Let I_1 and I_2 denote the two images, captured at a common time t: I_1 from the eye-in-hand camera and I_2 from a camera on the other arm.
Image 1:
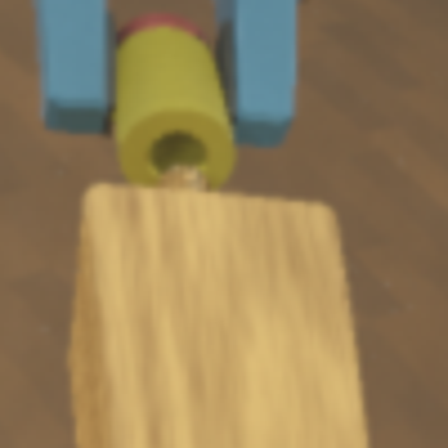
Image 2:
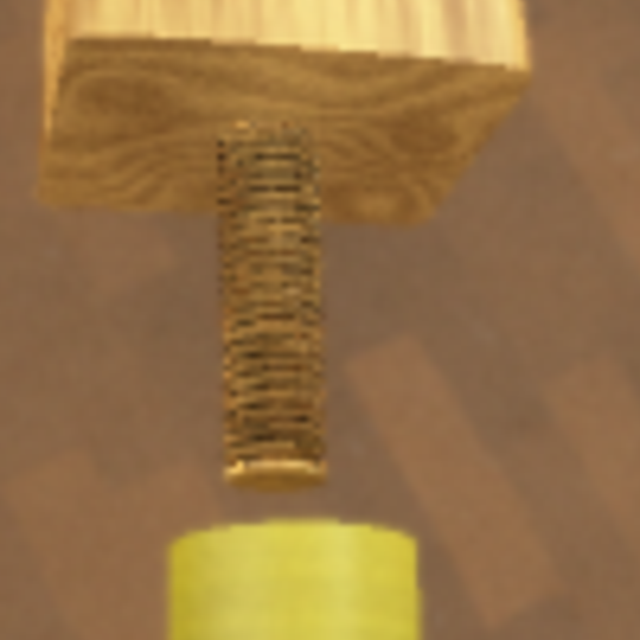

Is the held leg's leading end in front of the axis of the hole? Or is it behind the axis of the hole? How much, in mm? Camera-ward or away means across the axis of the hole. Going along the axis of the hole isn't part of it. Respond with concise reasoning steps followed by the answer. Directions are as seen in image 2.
Image 2: tip at (275, 481), hole at (292, 547)
Image 1: tip at (183, 185), hole at (177, 156)
Let g be the gap along the axis, d the offset away from image 2's camera, and s the offset to the right in image 2
s ≈ -0.9 mm
In image 2 it looks 3.7 mm out along the axis: 0.98 g - 0.19 d = 3.7
In image 1 it looks 3.5 mm out along the axis: 0.53 g + 0.76 d - 0.37 s = 3.5
Solving: g = 4.0 mm, d = 1.4 mm
=> 1.4 mm behind

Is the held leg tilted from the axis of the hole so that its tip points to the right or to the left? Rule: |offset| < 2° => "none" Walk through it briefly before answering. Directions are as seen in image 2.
Tip at (275, 481)
20 mm back along its center line: (267, 145)
If it were straight, that would be at (260, 145)
The difference has a component of 6.6 px to the right
At about 17.47 px/mm, that's 6.6 / 17.47 = 0.4 mm
Its tail end leans asin(0.4 / 20) = 1° that way, so its tip points to the left
=> none

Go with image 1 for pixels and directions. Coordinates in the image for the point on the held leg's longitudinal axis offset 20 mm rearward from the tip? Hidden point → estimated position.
(197, 288)

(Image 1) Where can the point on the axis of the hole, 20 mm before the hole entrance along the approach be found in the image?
(193, 254)

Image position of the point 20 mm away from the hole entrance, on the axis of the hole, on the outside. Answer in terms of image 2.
(278, 200)

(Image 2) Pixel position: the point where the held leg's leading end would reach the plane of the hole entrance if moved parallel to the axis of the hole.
(277, 552)

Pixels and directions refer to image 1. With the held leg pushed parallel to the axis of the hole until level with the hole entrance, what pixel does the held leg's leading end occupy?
(180, 167)

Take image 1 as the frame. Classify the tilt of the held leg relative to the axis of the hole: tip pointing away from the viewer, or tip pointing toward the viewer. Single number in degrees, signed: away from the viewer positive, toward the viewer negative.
0

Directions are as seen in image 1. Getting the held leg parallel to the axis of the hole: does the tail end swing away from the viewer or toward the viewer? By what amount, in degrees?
0°
